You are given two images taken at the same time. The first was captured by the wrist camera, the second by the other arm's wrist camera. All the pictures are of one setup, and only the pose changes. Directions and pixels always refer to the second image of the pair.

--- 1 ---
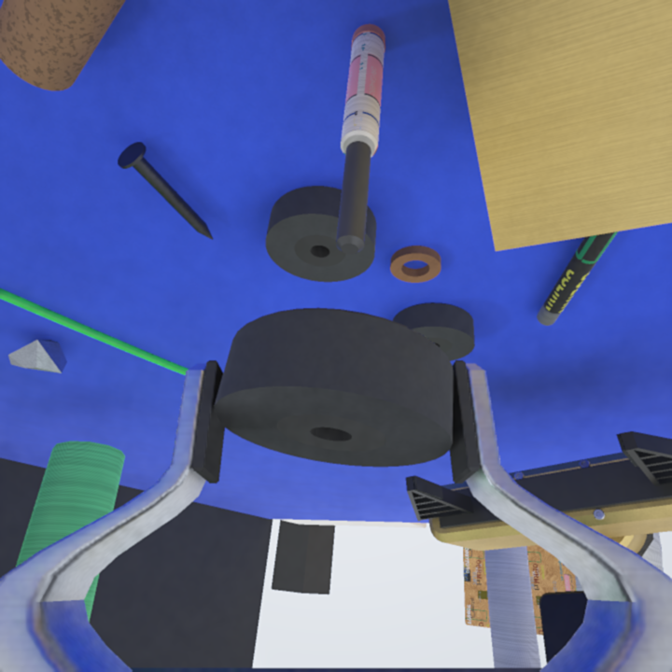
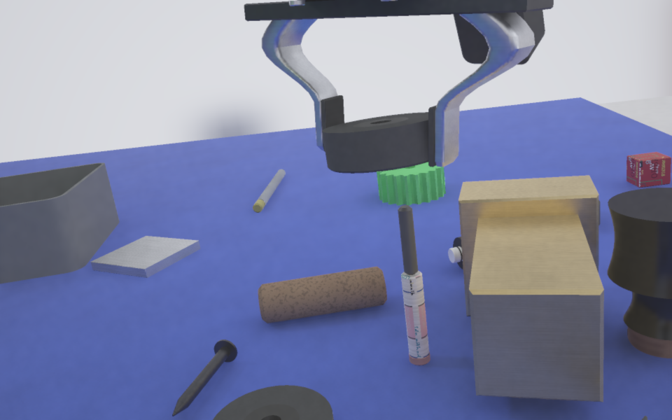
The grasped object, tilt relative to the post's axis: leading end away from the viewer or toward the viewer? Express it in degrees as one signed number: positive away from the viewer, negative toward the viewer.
-3.1
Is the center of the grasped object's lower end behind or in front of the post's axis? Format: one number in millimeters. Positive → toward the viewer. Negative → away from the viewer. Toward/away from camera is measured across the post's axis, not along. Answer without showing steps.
7.7
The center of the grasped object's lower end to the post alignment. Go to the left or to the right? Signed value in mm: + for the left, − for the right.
-5.1
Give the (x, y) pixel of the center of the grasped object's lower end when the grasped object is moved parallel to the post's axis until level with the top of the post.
[391, 214]

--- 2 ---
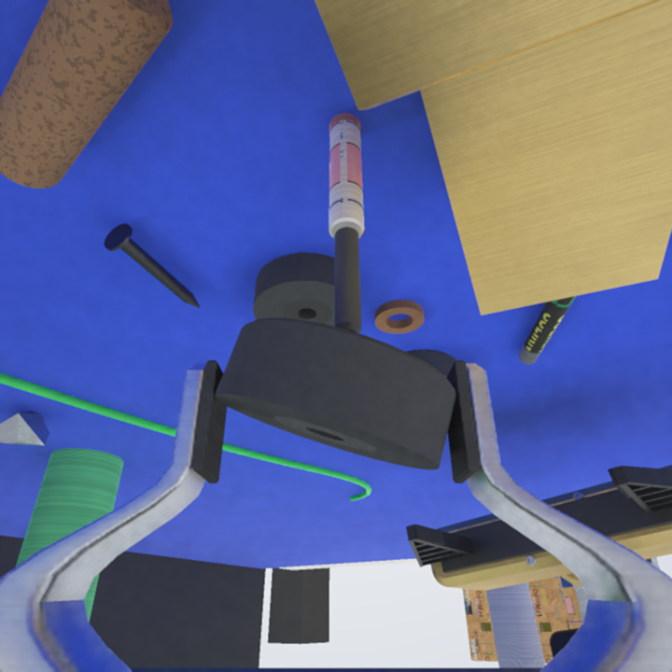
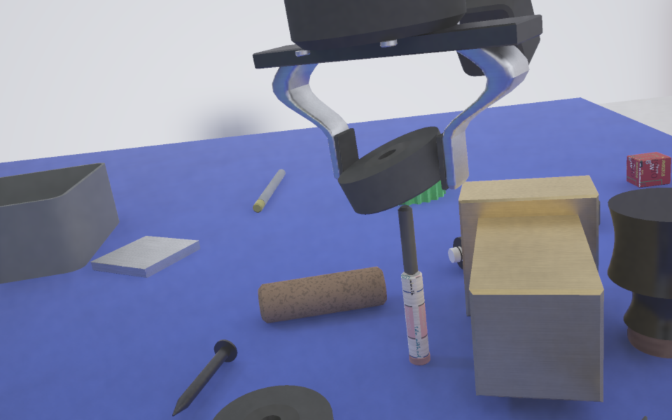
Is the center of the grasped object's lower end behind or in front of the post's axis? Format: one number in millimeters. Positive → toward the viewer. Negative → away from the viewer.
-1.3
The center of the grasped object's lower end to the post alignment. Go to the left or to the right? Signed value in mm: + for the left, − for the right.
0.4
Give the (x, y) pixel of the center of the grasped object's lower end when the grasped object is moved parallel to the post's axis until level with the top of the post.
[405, 205]

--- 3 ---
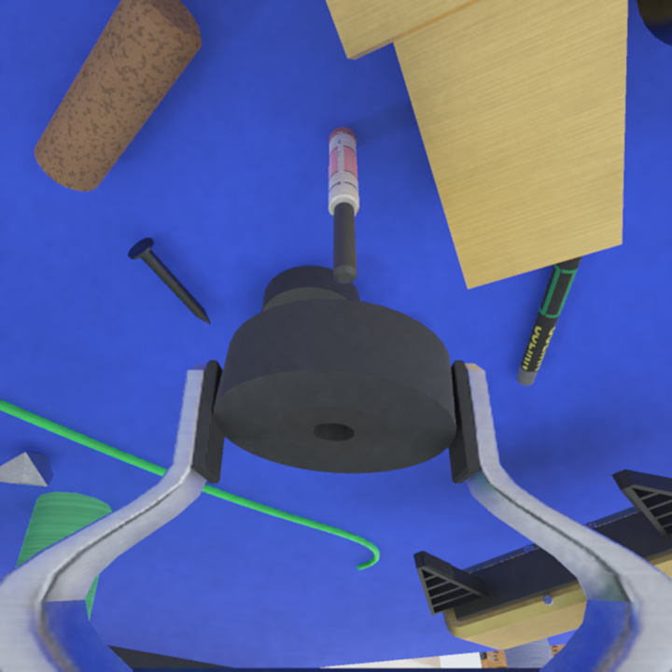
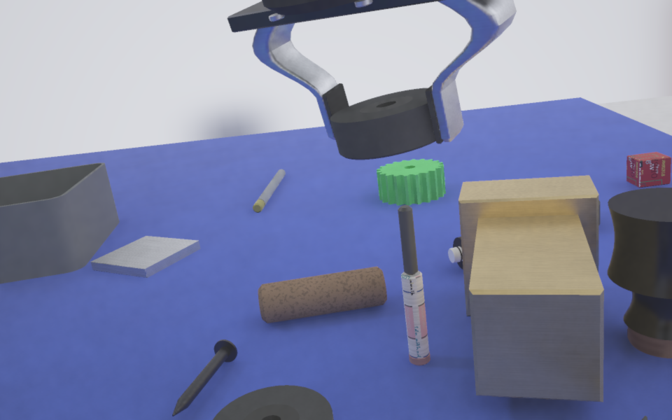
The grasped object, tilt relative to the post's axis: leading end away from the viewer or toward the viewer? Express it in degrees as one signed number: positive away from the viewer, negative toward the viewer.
3.2
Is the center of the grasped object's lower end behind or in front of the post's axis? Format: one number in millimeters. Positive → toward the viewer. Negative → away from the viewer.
-0.9
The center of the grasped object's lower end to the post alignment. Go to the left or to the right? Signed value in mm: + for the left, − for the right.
-1.3
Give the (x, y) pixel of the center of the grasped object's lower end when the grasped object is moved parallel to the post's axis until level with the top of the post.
[401, 206]

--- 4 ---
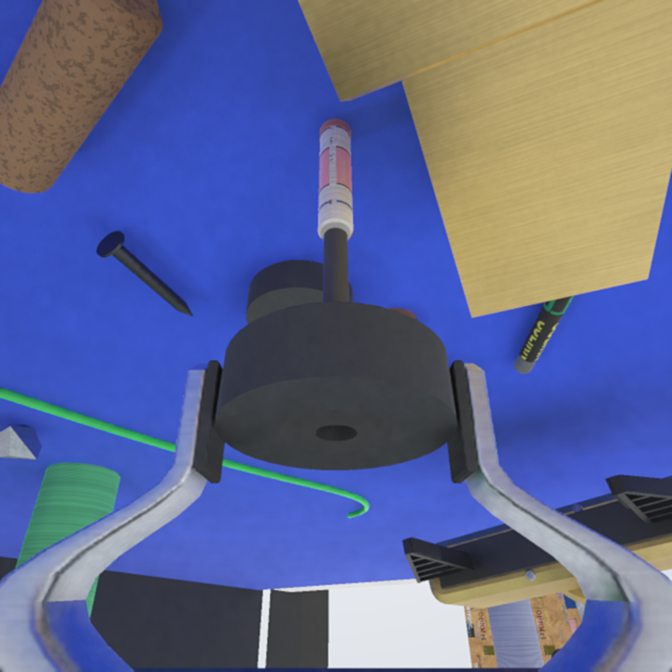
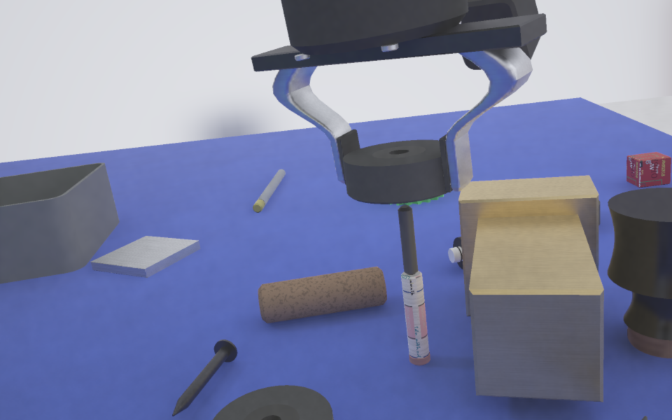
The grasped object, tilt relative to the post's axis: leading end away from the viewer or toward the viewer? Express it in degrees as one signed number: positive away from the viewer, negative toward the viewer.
-0.2
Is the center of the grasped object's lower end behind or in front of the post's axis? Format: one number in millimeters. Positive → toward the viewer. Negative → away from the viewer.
0.2
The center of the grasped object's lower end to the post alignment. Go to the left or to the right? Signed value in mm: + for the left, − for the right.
-0.1
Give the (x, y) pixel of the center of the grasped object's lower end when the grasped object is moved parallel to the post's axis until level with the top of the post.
[404, 206]

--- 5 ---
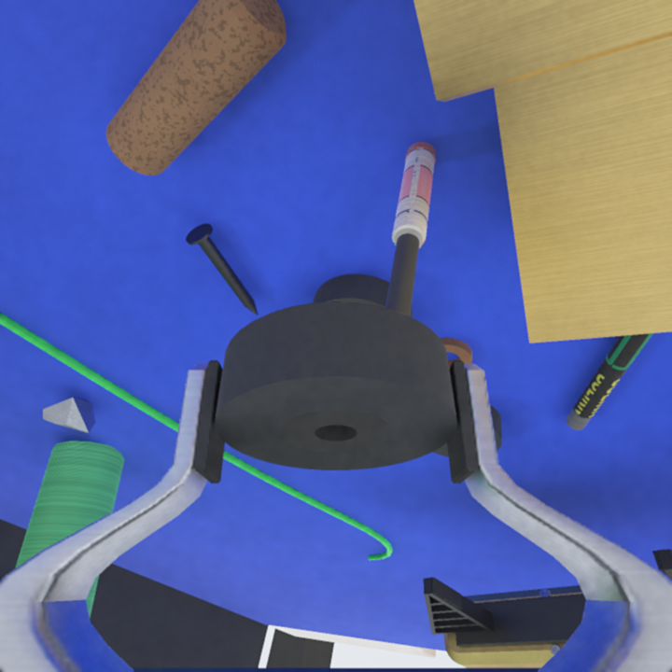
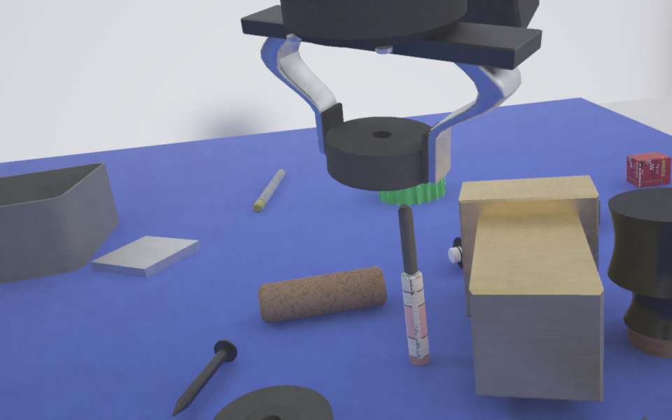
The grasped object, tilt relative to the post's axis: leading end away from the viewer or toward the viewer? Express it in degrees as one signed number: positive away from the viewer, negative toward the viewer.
10.4
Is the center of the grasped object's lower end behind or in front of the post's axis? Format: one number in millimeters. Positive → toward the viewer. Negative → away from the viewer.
-7.0
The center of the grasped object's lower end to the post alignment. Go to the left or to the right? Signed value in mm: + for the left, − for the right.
-7.2
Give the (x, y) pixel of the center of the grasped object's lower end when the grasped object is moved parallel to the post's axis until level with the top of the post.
[385, 203]

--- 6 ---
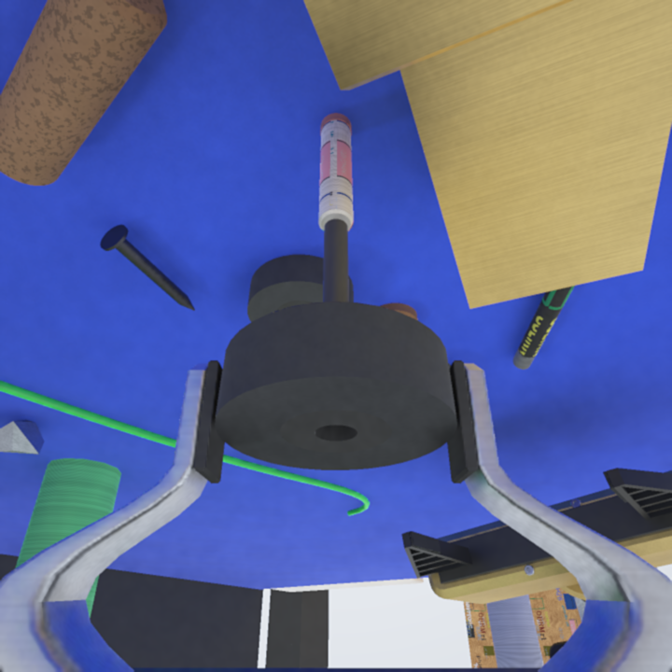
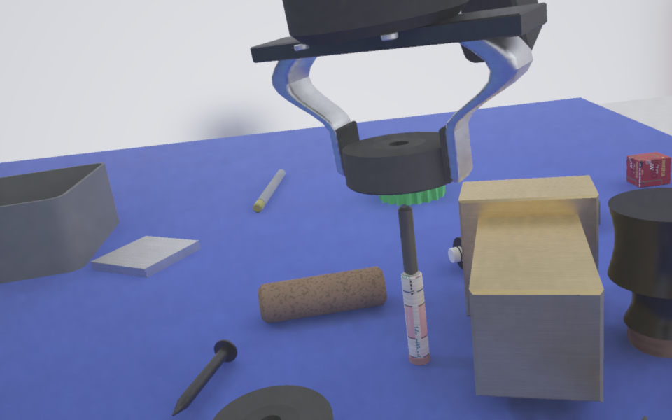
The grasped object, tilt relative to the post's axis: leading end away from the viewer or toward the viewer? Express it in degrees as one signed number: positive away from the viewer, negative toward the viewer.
0.0
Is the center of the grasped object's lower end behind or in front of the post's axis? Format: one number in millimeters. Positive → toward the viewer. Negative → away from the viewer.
0.0
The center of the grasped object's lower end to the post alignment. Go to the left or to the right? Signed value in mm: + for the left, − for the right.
0.0
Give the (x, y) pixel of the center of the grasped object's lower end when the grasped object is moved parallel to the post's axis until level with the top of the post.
[404, 206]
